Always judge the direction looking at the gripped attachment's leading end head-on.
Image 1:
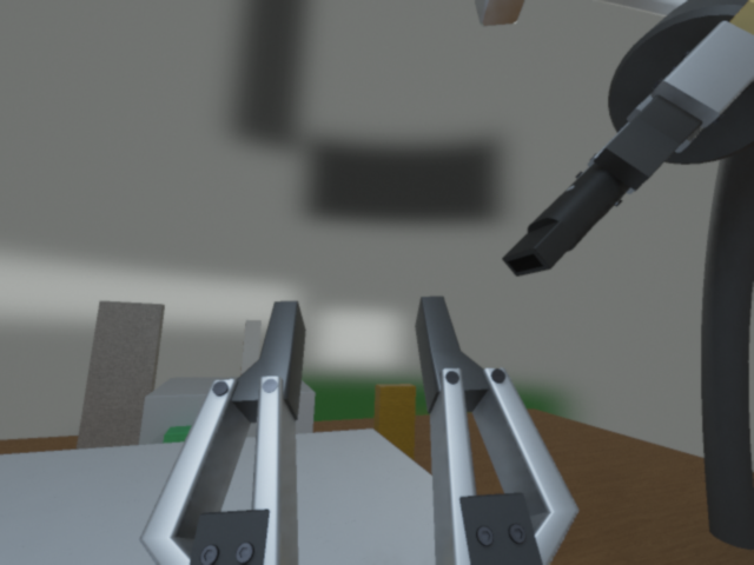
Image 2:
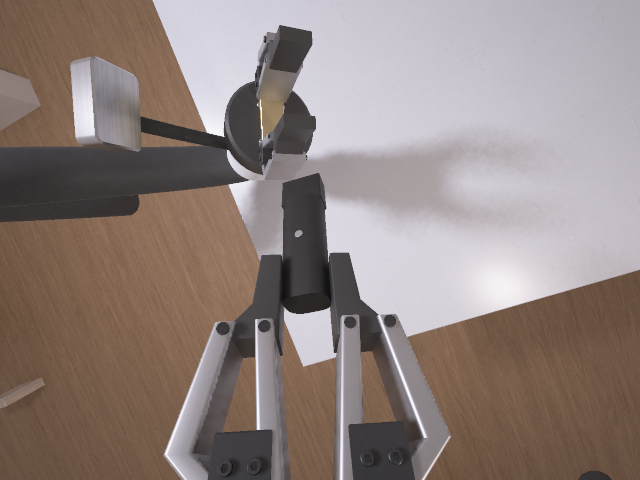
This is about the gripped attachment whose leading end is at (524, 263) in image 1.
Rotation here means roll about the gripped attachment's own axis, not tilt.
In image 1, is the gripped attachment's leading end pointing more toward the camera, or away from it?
toward
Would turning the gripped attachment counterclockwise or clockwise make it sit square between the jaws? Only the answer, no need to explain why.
counterclockwise
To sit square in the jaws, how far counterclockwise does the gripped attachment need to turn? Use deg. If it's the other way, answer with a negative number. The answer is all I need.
19
